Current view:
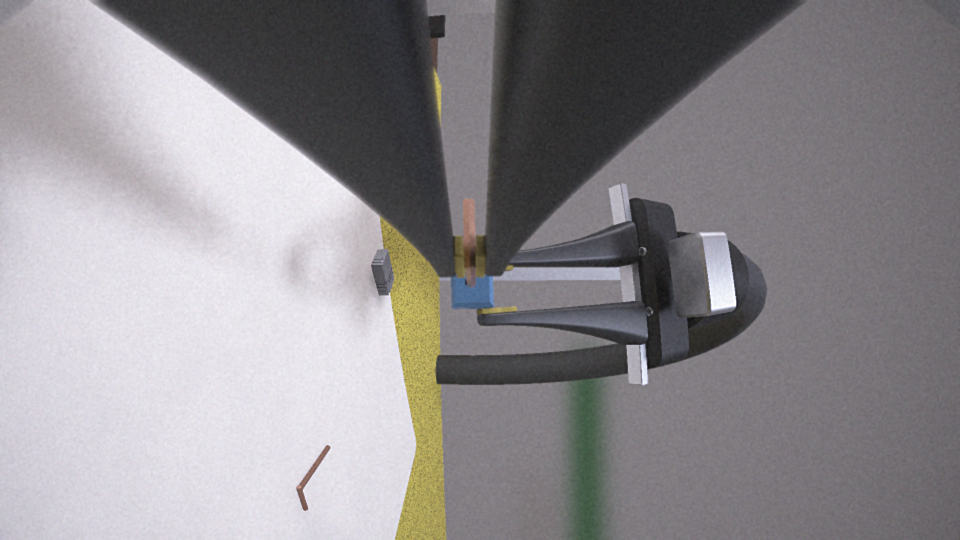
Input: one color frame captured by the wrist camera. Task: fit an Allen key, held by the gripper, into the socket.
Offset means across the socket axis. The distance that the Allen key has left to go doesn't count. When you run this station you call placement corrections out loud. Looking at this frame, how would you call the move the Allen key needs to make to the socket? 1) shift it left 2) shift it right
1
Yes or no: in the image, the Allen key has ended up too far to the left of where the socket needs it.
No
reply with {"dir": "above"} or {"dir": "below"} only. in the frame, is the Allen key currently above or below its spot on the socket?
{"dir": "below"}
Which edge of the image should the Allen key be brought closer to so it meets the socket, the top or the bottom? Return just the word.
top
